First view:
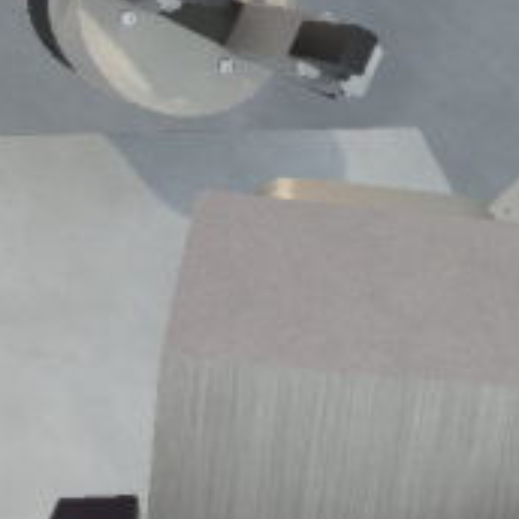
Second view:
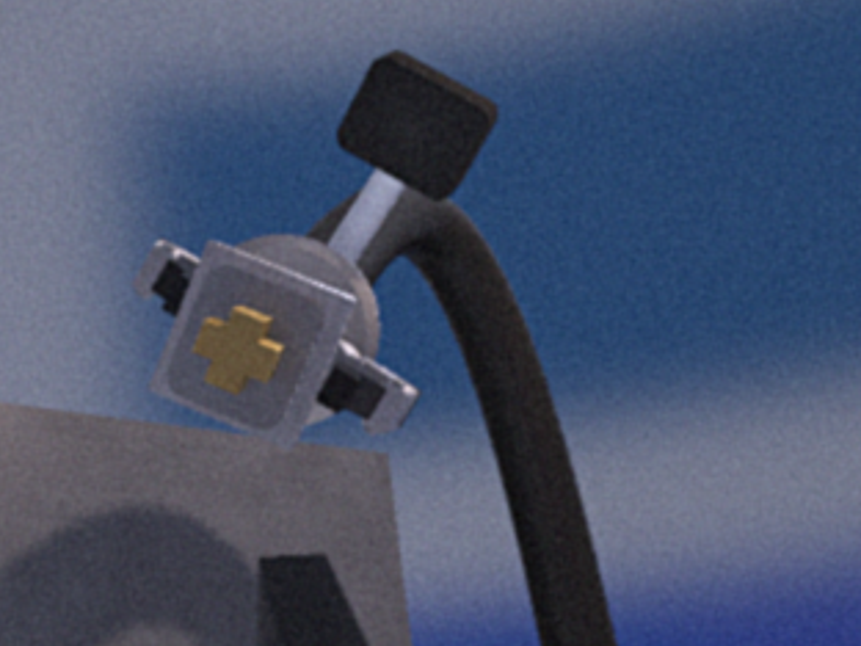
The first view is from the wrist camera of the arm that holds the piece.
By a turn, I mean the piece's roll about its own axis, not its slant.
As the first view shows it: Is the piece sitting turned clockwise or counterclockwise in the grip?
clockwise
